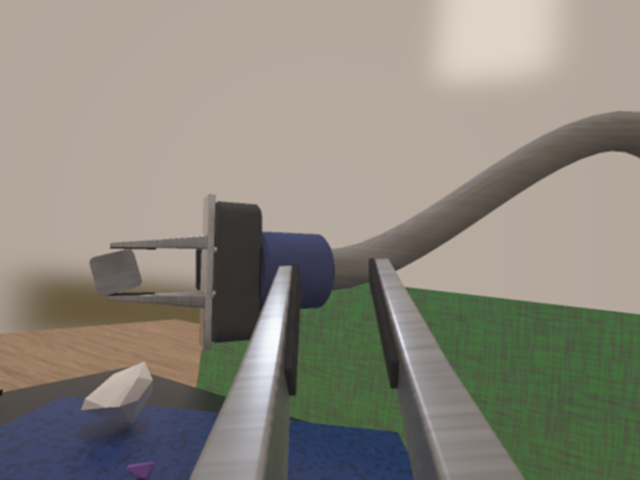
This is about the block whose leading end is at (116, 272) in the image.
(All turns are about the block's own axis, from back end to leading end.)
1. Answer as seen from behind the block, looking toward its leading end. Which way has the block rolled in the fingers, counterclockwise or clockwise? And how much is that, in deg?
clockwise, 16°
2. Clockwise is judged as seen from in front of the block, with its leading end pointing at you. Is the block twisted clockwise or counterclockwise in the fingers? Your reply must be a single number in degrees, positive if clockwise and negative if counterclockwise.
-16
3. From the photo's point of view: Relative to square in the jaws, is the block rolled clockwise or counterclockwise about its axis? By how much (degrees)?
counterclockwise, 16°
